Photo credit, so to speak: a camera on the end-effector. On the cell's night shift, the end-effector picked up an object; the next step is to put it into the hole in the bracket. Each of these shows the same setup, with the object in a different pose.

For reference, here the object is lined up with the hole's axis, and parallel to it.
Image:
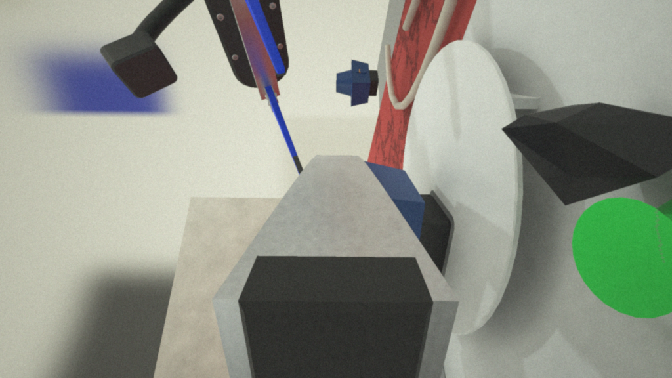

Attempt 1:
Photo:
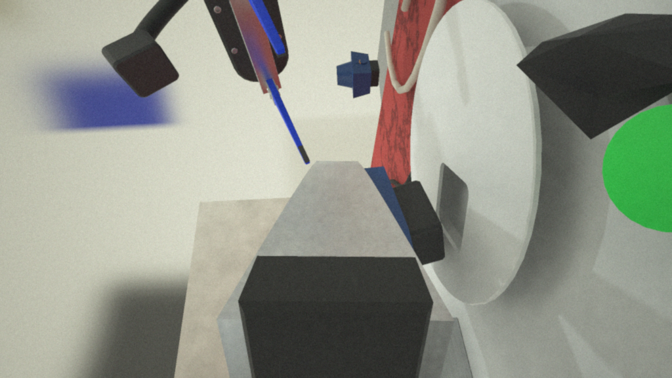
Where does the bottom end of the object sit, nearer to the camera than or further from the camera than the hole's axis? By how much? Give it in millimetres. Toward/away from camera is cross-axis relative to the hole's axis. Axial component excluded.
Further, 1.7 mm
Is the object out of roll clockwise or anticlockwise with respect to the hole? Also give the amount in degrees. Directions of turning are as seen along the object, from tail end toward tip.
Clockwise, 22°
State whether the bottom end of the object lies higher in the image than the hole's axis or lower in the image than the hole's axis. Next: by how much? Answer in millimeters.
Lower, 5.5 mm
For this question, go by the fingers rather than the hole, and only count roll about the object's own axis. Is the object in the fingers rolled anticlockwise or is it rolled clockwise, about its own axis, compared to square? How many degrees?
Clockwise, 21°

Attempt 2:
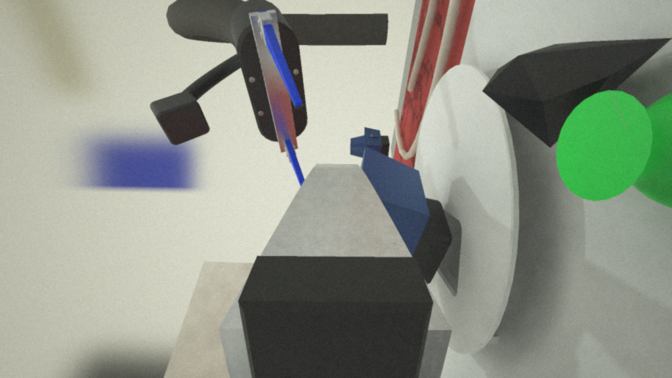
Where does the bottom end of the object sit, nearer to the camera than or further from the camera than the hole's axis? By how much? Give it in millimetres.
Nearer, 1.7 mm
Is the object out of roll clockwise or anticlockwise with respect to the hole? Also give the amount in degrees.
Clockwise, 23°
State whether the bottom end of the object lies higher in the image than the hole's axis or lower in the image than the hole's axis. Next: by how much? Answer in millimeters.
Higher, 2.6 mm
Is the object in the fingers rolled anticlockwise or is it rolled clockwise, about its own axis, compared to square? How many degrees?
Clockwise, 7°

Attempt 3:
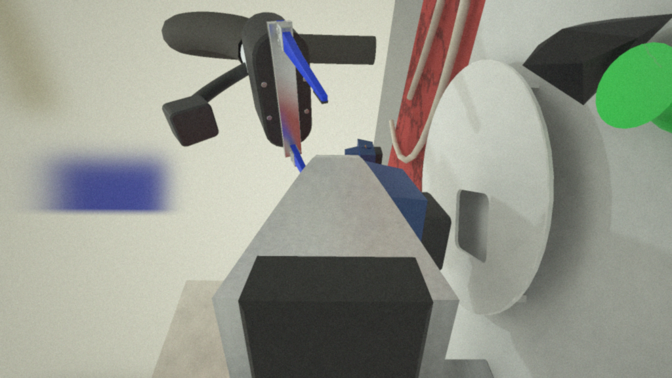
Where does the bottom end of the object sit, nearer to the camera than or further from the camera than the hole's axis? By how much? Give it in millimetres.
Nearer, 6.2 mm
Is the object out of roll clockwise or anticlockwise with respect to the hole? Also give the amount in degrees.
Clockwise, 20°
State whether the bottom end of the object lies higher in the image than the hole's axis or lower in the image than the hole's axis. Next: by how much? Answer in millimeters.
Lower, 3.1 mm
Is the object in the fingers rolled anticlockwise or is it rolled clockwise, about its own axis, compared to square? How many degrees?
0°

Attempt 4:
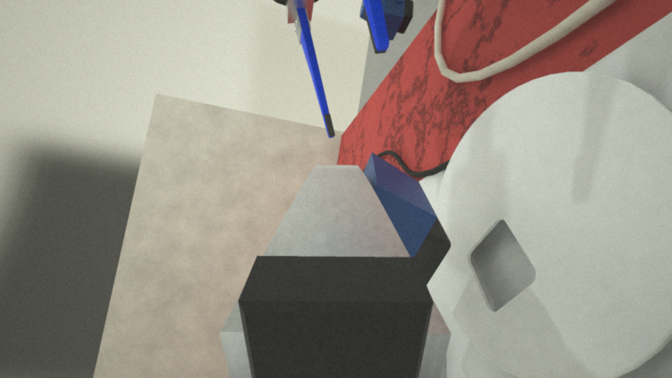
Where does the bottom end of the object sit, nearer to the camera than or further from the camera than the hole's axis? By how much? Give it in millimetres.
Further, 6.6 mm
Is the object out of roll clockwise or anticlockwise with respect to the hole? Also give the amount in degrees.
Anticlockwise, 15°
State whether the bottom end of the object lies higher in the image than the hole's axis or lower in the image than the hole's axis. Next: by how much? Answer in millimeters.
Higher, 2.0 mm
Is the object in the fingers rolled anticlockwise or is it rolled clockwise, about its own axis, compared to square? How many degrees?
0°

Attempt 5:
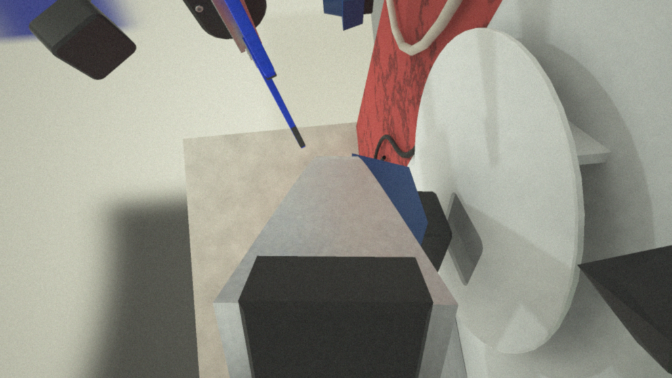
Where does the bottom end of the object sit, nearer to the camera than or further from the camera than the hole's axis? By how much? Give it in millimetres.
Further, 2.6 mm
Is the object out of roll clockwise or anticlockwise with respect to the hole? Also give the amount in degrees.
Anticlockwise, 3°
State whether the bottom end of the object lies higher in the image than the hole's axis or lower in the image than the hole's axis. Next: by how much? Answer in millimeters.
Higher, 3.7 mm
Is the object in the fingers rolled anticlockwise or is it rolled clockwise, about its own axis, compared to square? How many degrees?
Clockwise, 15°

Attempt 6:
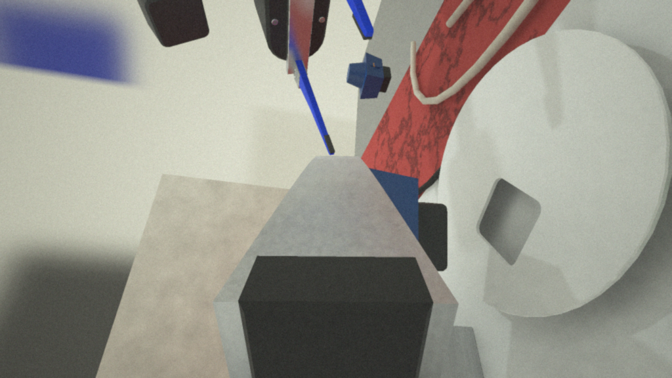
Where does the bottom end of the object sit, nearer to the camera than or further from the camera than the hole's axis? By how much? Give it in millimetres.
Further, 3.4 mm
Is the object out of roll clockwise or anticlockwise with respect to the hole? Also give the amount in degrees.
Anticlockwise, 25°
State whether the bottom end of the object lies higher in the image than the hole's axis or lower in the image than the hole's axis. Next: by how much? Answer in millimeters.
Lower, 9.9 mm
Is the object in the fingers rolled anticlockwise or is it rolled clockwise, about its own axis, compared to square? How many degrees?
Anticlockwise, 25°

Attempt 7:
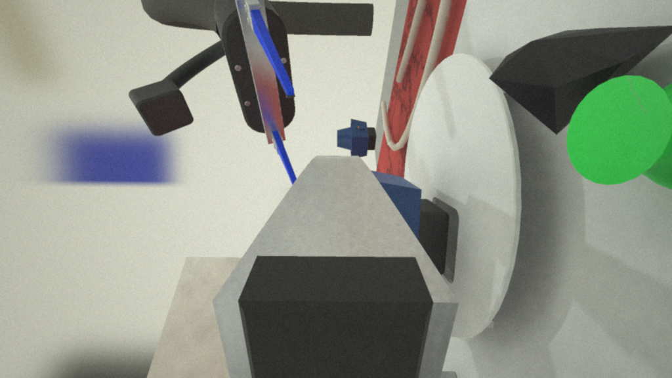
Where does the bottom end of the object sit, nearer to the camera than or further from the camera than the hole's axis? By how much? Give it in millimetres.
Further, 1.5 mm
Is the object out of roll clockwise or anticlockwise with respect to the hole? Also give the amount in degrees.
Clockwise, 1°
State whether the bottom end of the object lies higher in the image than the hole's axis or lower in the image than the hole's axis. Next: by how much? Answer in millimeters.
Higher, 1.0 mm
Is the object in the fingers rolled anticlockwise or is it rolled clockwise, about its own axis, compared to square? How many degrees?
Anticlockwise, 13°
